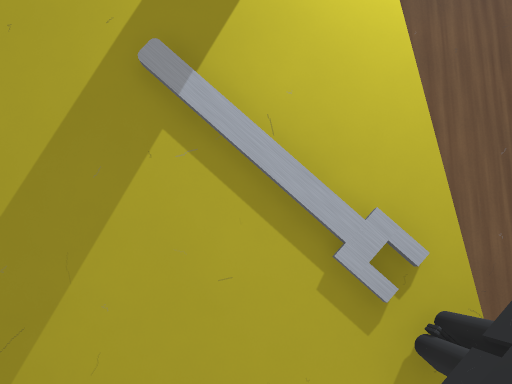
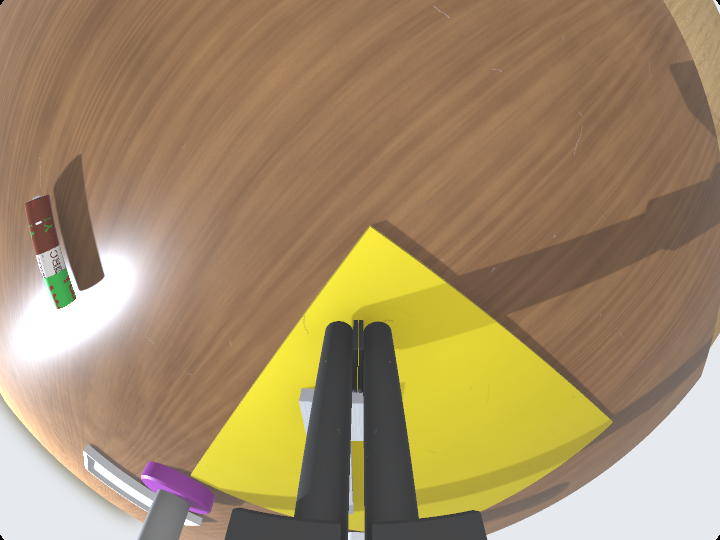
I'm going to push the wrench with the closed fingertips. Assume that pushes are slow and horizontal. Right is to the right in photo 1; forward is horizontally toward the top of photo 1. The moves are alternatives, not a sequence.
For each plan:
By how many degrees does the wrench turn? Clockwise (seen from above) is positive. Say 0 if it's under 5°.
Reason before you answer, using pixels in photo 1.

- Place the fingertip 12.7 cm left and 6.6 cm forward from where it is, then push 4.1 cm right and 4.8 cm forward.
Center of mass: (285, 171)
Path: (183, 205) to (265, 112)
Looking along the push, its line passes 2.7 cm left of the center of mass.
Pushing on the left turns it clockwise.
Answer: 24

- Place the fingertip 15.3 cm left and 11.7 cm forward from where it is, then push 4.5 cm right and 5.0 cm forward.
Center of mass: (285, 171)
Path: (132, 105) to (222, 10)
Looking along the push, its line passes 8.0 cm left of the center of mass.
Pushing on the left turns it clockwise.
Answer: 29

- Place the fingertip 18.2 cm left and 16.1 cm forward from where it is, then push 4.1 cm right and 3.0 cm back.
Center of mass: (285, 171)
Path: (79, 22) to (157, 79)
The line of the push goes through the center of mass.
That leaves almost no lever to turn it.
Answer: 0

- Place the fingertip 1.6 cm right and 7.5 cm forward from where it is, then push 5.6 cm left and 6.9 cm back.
Center of mass: (285, 171)
Path: (470, 187) to (362, 328)
Looking along the push, its line passes 7.7 cm left of the center of mass.
Pushing on the left turns it clockwise.
Answer: 30

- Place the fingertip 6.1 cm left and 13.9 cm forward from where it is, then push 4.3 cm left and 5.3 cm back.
Center of mass: (285, 171)
Path: (314, 62) to (231, 164)
Looking along the push, its line passes 2.3 cm right of the center of mass.
Pushing on the right turns it counterclockwise.
Answer: -24

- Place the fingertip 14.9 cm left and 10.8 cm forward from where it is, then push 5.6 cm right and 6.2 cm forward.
Center of mass: (285, 171)
Path: (140, 122) to (251, 5)
Looking along the push, its line passes 7.1 cm left of the center of mass.
Pushing on the left turns it clockwise.
Answer: 35
